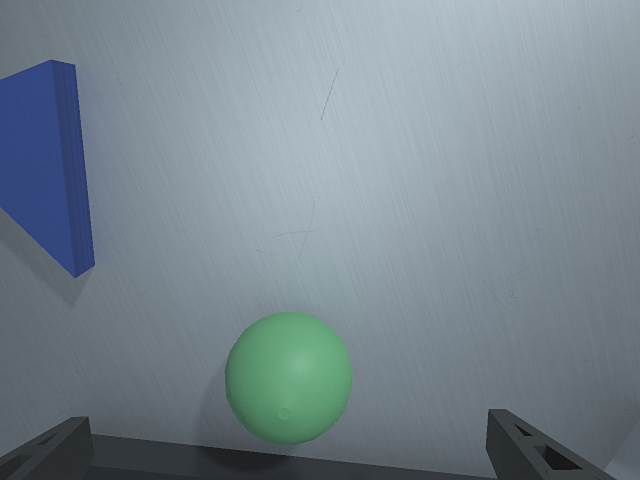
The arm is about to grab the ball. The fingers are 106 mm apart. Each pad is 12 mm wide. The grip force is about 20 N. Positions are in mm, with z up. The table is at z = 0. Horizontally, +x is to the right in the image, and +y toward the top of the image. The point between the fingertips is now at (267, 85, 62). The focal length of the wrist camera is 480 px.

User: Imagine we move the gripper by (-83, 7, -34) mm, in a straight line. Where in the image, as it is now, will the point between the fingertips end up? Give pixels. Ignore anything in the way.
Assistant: (44, 347)

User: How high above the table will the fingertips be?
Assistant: 28 mm

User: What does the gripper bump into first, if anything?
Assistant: The ball
